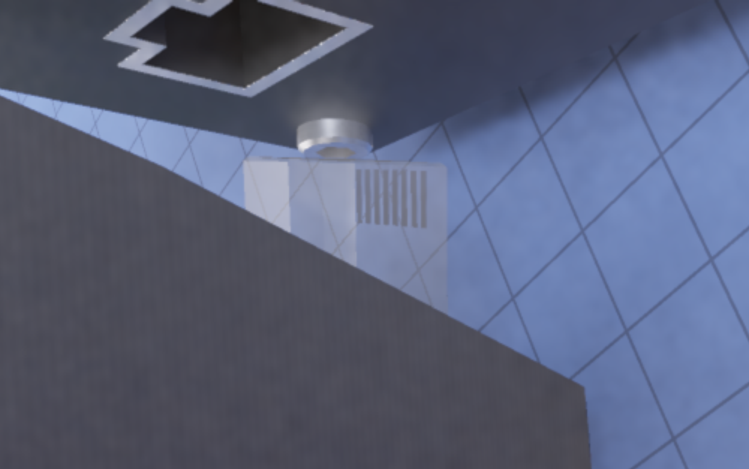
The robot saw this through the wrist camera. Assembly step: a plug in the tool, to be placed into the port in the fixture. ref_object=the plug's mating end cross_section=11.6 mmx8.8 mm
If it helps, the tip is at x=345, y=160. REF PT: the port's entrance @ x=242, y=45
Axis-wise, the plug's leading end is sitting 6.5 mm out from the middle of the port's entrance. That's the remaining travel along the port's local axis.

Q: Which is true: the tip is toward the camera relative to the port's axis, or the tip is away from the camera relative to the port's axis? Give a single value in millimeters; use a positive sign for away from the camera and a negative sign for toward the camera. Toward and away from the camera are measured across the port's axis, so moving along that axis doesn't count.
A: 1.3
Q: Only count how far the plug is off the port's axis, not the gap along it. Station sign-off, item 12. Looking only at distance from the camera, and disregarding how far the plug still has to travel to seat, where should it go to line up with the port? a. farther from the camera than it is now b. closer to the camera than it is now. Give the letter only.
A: b
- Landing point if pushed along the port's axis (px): x=338, y=57
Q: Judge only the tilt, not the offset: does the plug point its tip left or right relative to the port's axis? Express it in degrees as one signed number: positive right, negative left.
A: 1.7
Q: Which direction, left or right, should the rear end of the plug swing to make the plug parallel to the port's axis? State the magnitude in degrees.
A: Right, 1.7 degrees
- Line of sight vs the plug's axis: 89.4 degrees
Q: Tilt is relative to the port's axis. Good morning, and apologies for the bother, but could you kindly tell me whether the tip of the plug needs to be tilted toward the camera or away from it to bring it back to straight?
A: Away
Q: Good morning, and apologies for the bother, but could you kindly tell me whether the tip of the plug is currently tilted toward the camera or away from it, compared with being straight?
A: Toward
